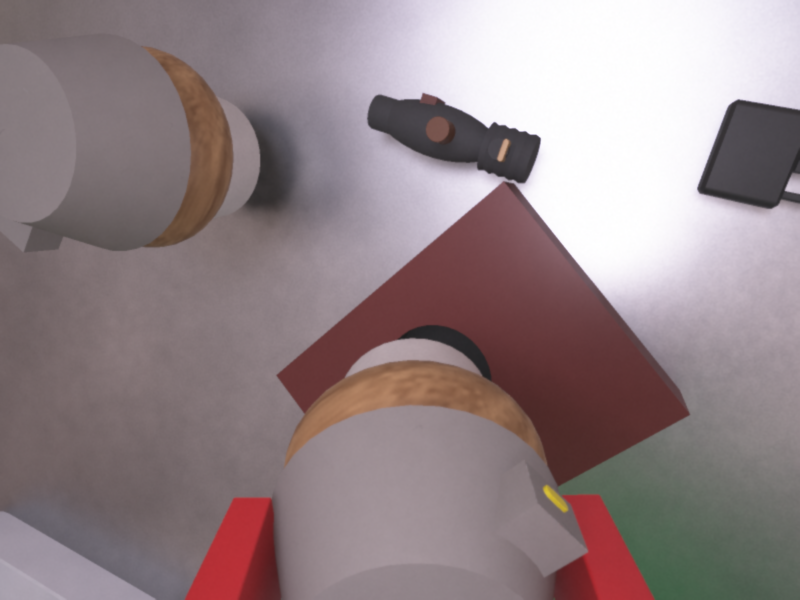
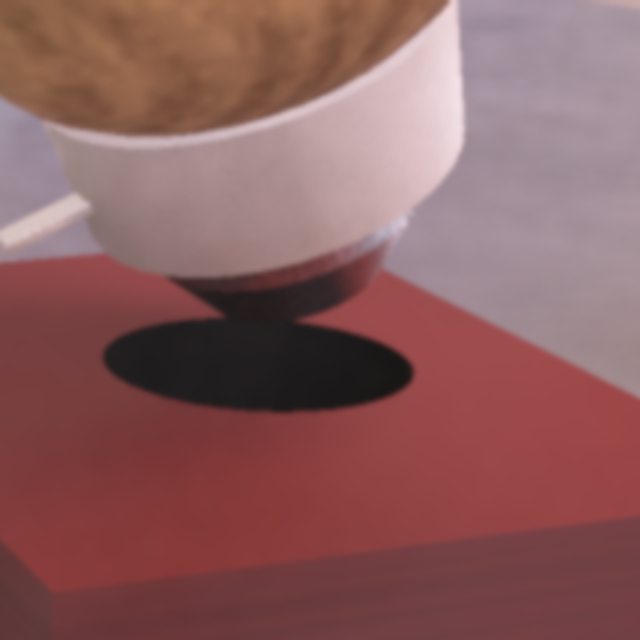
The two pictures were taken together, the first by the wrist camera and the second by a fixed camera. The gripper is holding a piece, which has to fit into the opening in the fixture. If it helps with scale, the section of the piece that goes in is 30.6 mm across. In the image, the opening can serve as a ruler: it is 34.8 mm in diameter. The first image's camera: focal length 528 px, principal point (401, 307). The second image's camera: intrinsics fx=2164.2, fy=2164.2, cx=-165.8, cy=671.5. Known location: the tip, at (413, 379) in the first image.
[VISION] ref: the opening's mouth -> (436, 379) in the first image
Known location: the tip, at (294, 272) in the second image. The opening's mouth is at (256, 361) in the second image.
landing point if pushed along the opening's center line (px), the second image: (287, 354)
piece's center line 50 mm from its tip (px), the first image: (415, 506)

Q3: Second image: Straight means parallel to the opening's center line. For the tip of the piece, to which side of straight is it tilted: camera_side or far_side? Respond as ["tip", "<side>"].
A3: ["tip", "far_side"]

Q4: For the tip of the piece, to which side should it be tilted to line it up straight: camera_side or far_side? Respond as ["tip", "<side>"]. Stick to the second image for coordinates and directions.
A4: ["tip", "camera_side"]
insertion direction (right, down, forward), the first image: [0.35, -0.18, 0.92]
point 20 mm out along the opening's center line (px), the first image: (415, 402)
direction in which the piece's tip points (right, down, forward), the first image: [0.01, -0.40, 0.92]
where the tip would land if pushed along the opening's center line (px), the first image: (423, 370)

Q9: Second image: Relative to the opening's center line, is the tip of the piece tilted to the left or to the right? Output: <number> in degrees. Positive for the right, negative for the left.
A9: +16

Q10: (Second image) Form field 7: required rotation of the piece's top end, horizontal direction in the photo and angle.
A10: Right, 16°
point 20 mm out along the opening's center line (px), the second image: (271, 185)

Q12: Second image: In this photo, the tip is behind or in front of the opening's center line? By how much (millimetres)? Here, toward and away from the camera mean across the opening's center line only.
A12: behind, 3.6 mm

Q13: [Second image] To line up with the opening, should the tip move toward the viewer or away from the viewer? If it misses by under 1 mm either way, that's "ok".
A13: toward
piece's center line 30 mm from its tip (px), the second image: (236, 29)
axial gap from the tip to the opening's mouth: 9.6 mm

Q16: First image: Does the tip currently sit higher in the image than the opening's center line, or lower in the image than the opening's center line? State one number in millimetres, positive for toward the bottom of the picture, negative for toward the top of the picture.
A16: -2.6

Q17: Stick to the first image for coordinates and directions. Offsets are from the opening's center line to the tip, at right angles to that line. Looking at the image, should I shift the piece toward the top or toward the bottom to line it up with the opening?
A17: Shift it toward the bottom of the image.

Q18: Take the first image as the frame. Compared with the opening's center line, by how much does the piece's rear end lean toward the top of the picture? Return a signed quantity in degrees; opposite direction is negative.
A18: -12

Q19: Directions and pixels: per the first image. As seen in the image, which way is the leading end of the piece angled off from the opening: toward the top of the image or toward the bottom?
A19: top
